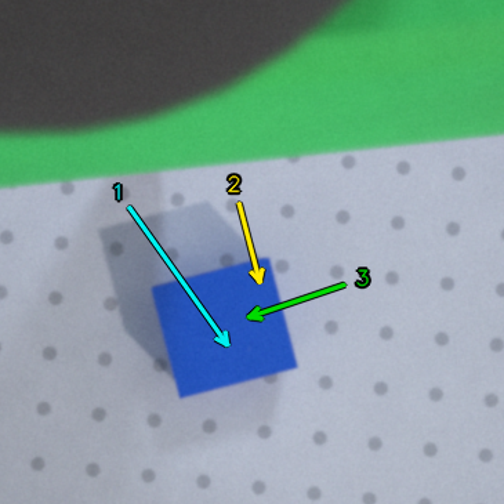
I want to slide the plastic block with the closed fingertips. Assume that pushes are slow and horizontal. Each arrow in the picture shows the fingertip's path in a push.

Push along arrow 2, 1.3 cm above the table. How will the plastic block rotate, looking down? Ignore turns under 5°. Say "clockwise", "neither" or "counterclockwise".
clockwise
